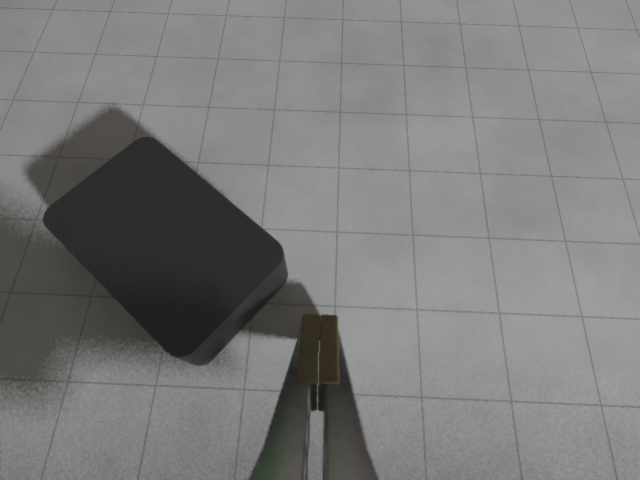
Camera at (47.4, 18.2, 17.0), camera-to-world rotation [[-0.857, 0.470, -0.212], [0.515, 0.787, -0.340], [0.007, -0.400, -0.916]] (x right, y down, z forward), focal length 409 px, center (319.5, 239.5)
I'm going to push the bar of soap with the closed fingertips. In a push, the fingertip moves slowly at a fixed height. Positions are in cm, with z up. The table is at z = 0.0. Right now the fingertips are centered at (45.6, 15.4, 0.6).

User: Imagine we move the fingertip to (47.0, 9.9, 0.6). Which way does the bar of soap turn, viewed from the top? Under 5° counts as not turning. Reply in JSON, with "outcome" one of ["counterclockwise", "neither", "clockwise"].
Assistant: {"outcome": "counterclockwise"}

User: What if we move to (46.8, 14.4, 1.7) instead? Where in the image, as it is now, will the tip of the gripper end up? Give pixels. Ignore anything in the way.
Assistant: (280, 315)
